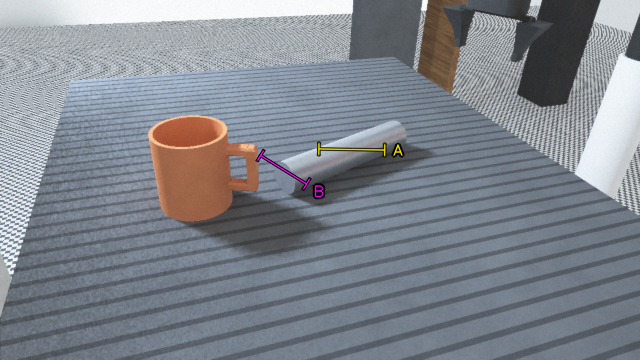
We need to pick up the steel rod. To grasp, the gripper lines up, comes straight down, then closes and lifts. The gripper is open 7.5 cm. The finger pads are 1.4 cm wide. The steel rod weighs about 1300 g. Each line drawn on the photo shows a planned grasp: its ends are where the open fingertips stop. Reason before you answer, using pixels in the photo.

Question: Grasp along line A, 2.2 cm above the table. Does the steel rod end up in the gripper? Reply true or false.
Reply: Open fingertips: (318, 148) and (384, 150)
Way in: a finger hits the steel rod at (318, 149).
Answer: false
